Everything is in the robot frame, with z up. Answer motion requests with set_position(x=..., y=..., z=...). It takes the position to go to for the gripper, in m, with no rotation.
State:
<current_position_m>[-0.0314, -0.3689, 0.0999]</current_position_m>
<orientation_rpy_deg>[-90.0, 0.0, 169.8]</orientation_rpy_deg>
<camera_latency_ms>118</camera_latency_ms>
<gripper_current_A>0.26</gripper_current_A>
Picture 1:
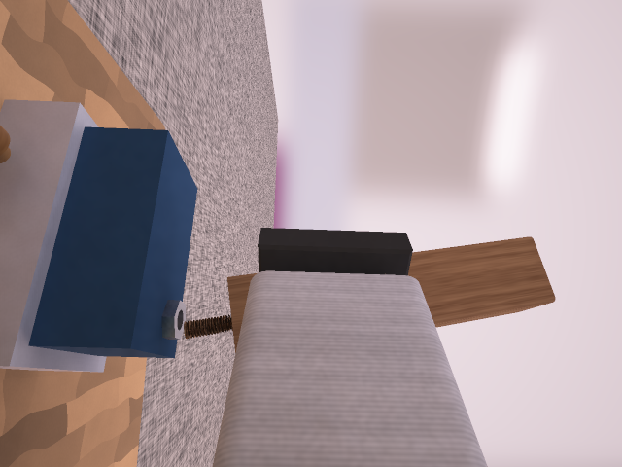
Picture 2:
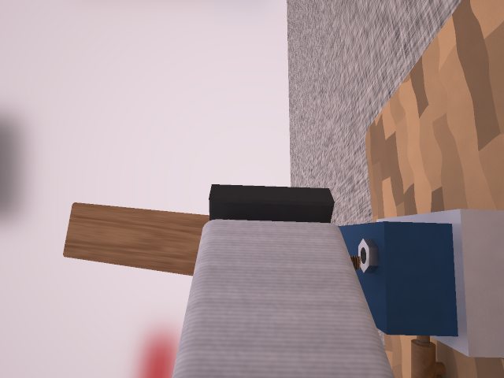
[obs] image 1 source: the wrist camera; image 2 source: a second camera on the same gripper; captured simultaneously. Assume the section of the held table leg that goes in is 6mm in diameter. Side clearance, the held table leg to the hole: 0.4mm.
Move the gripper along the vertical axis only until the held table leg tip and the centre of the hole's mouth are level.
set_position(x=-0.0314, y=-0.3689, z=0.0969)
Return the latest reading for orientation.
[-90.0, 0.0, 169.8]
